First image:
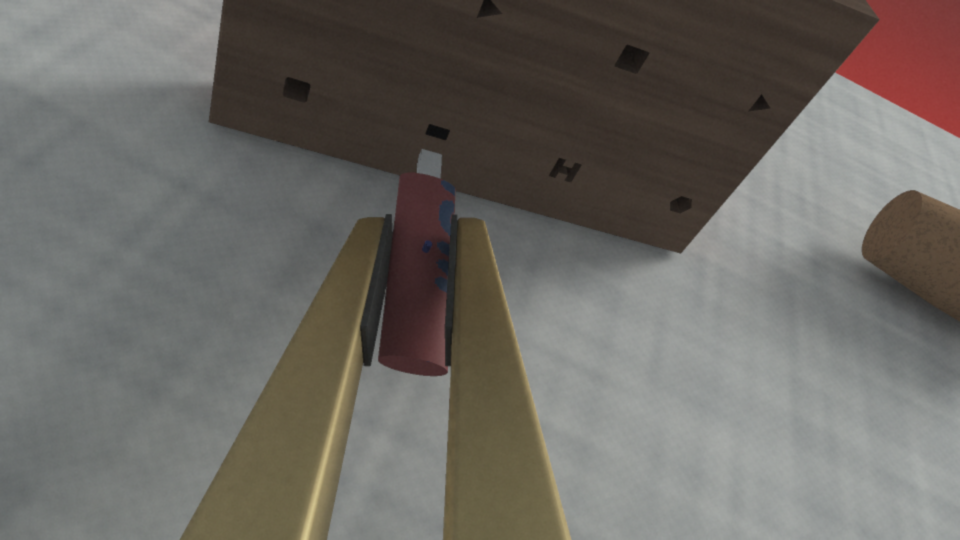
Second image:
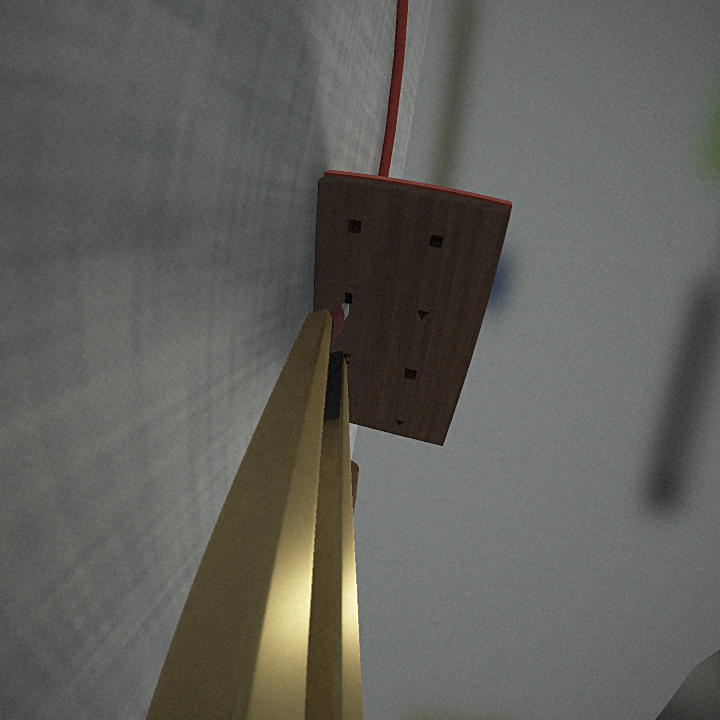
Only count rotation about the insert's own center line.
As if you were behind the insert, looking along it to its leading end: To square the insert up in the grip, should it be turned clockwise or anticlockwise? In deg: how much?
anticlockwise, 19 degrees
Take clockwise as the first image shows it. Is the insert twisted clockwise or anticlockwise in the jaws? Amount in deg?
clockwise, 19 degrees
